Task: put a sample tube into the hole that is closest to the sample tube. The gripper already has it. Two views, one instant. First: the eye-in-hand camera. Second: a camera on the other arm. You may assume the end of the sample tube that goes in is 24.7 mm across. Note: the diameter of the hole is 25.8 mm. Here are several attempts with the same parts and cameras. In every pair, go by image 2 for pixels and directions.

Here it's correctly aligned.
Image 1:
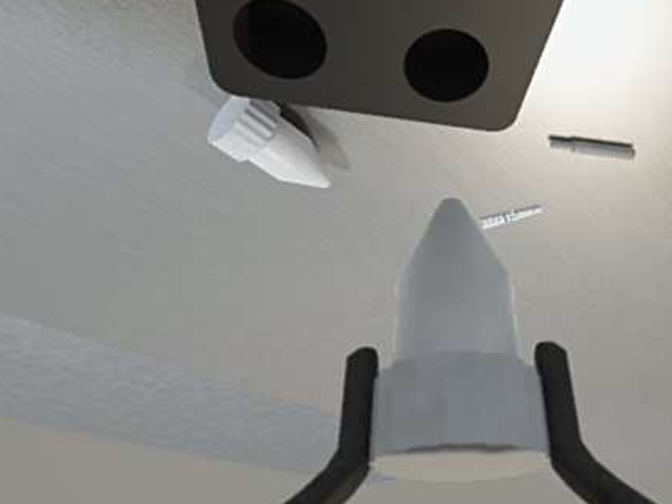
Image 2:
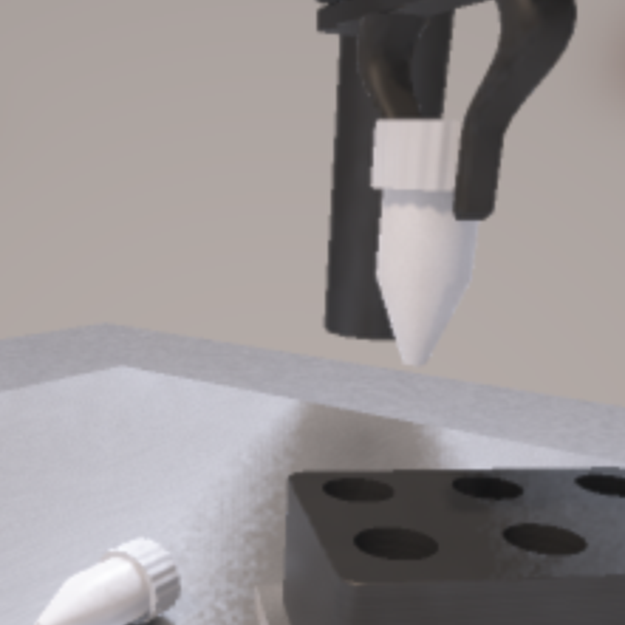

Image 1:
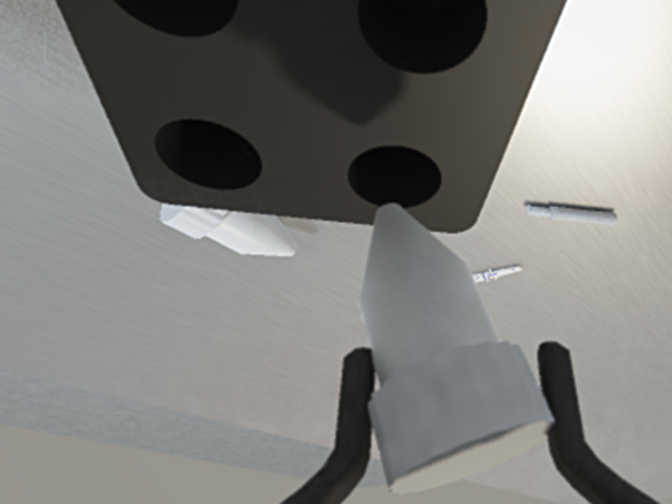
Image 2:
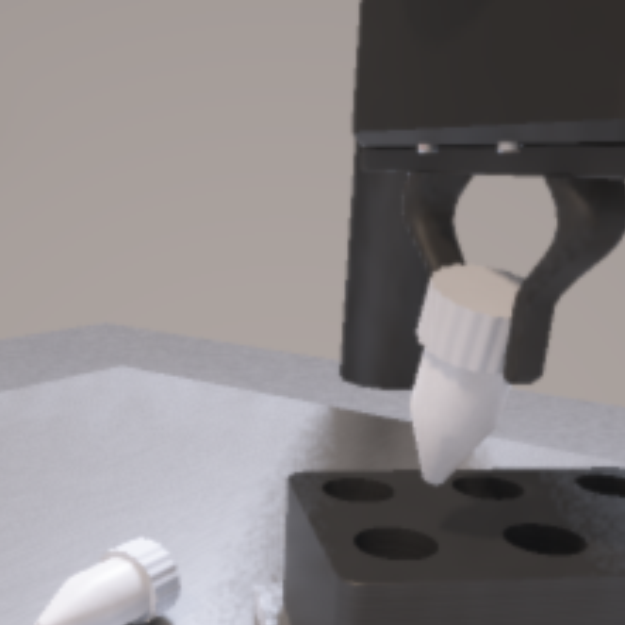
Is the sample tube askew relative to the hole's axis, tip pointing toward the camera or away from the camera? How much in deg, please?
Away, 16°
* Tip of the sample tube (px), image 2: (433, 478)
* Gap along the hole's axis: 20 mm

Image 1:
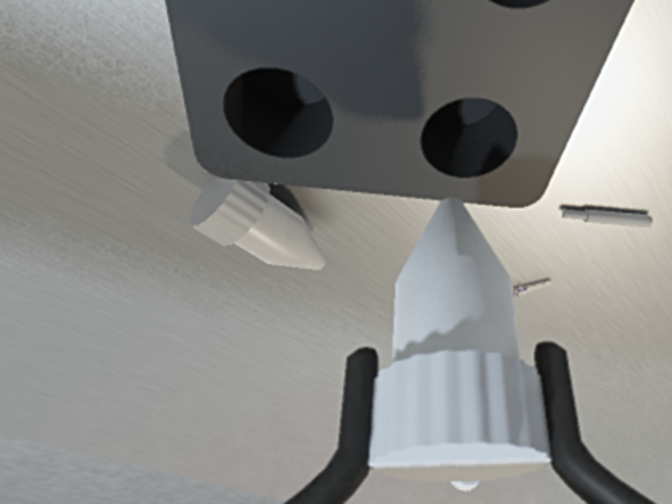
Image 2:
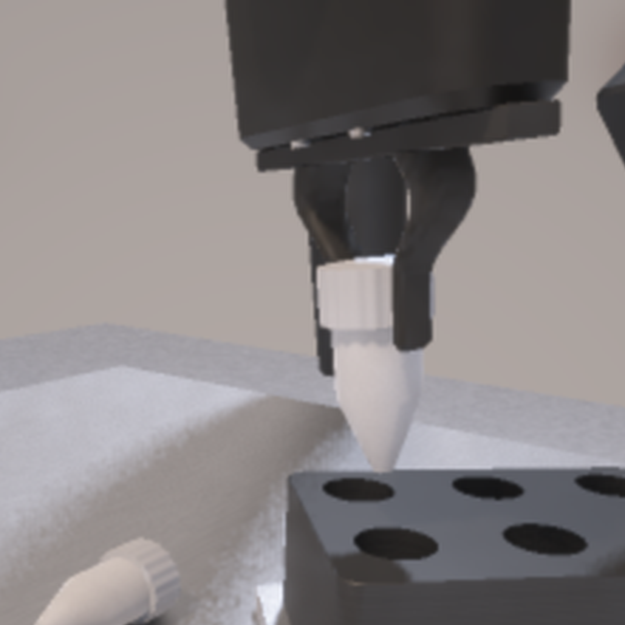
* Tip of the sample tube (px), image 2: (383, 469)
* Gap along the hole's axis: 21 mm
